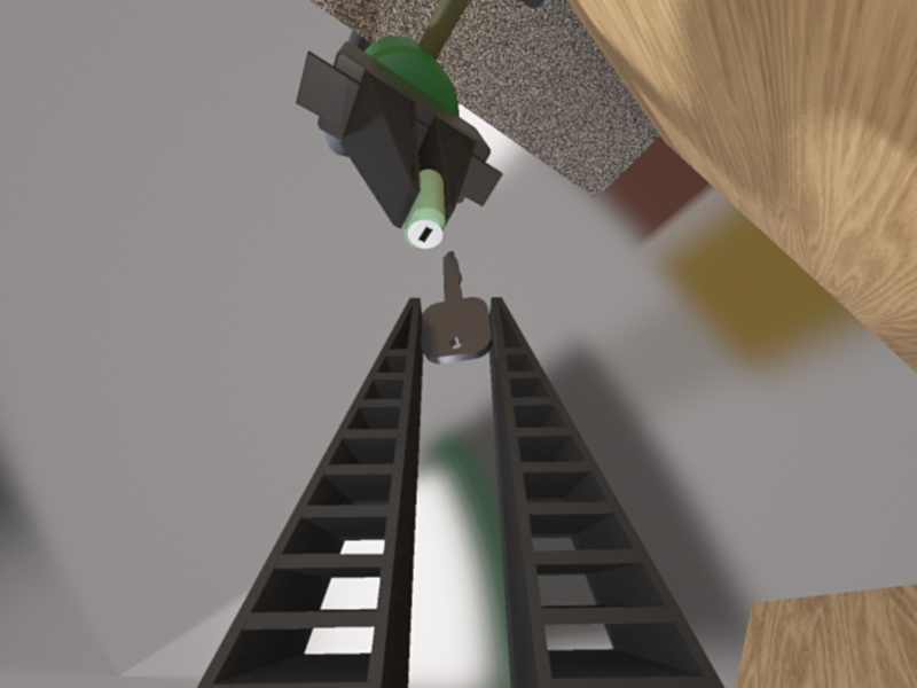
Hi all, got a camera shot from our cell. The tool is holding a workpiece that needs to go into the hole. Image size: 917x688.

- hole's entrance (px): (425, 234)
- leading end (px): (451, 253)
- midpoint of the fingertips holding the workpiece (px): (455, 315)
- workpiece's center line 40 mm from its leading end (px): (456, 340)
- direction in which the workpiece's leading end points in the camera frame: [-0.05, -0.82, 0.58]
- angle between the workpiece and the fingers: 3°
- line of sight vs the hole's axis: 38°
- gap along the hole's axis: 3.7 mm
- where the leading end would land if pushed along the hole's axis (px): (451, 247)
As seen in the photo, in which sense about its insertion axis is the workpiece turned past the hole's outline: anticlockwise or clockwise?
clockwise
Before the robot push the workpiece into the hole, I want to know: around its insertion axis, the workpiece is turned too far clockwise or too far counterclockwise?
Too far clockwise
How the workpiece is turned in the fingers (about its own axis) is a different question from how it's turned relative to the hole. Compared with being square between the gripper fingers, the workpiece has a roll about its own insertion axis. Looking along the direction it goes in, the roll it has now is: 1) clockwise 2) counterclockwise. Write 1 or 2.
2
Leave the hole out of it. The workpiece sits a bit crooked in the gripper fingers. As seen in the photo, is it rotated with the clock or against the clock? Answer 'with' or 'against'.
against
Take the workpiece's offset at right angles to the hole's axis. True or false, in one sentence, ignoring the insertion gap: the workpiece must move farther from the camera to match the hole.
False, it must not move farther from the camera.
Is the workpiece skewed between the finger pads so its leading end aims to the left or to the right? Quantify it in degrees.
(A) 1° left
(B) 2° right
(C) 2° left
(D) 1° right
C
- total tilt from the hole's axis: 1°
